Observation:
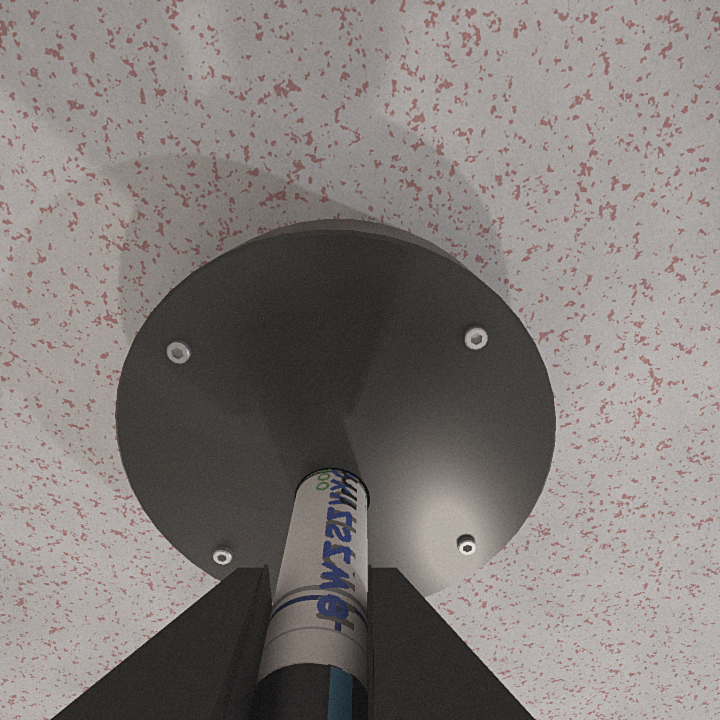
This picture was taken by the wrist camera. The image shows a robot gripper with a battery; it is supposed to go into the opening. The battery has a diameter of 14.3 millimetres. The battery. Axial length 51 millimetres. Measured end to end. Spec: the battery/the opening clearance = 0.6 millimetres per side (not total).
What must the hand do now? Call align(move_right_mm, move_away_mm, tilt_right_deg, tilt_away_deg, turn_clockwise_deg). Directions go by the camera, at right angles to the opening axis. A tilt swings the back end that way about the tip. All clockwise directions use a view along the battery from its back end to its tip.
align(0.1, 0.4, 0, 0, 0)

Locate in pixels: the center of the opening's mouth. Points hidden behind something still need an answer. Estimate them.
x=332, y=499

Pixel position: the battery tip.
x=331, y=498

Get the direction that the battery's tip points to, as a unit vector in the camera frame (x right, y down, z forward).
[0.00, -0.37, 0.93]

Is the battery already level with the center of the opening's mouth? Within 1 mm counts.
Yes

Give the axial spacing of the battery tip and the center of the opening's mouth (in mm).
0

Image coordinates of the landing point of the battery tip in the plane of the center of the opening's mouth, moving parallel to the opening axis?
x=331, y=497
